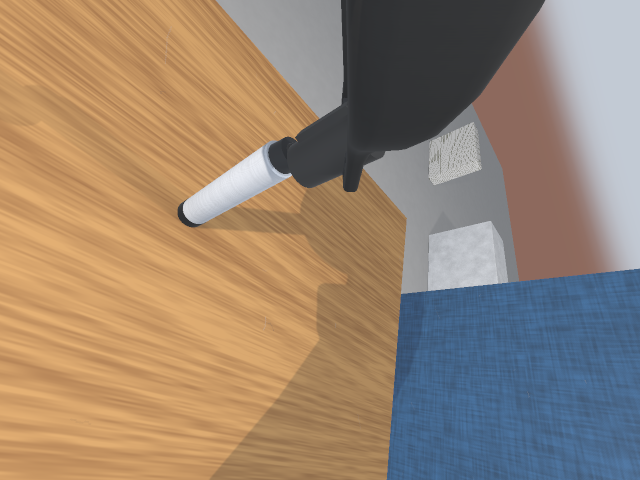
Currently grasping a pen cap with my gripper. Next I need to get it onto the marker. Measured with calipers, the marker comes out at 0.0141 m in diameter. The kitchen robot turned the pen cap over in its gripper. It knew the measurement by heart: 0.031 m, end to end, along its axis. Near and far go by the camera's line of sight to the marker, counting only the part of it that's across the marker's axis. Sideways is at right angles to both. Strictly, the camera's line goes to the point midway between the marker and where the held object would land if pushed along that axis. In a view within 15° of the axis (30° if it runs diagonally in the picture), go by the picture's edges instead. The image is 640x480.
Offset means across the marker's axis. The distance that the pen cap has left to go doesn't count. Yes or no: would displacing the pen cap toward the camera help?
No
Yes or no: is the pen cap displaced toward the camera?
Yes
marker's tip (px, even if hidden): (301, 146)
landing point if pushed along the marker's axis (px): (300, 168)
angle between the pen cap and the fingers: 47 degrees
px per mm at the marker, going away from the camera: 1.5
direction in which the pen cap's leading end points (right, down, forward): [-0.73, 0.20, 0.65]
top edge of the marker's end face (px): (298, 141)
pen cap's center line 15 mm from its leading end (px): (333, 150)
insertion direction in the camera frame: [-0.73, 0.22, 0.65]
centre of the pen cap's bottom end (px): (303, 166)
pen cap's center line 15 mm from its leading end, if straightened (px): (333, 149)
